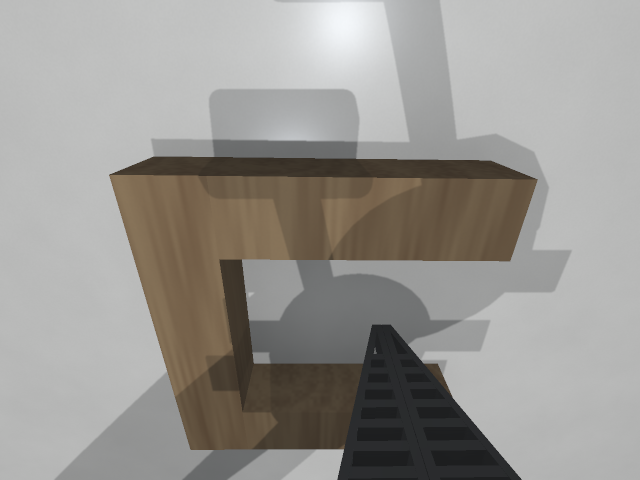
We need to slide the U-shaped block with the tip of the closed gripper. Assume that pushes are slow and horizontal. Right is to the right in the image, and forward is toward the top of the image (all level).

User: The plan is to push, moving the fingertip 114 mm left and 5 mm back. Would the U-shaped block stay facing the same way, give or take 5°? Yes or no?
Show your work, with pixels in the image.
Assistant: The push goes from (380, 331) to (118, 342).
In the image, it goes mostly left.
The center of mass is at (294, 323). Projected to the push's height, it's at (293, 335).
The push's line passes through the center of mass.
Pushing left, through the center of mass, slides it with almost no turn.
Answer: Yes

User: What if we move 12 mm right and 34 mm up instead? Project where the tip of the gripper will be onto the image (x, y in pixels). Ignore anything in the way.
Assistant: (434, 404)

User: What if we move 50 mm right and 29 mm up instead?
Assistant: (537, 389)

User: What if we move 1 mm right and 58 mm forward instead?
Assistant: (397, 205)
